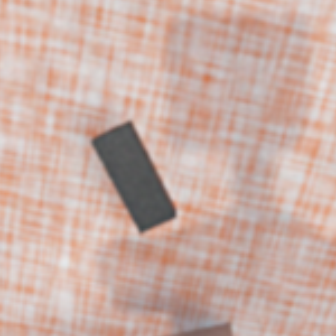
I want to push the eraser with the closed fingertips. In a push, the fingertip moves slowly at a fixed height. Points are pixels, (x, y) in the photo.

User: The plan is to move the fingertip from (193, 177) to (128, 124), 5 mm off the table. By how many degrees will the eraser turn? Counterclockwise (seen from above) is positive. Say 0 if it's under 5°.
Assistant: 17
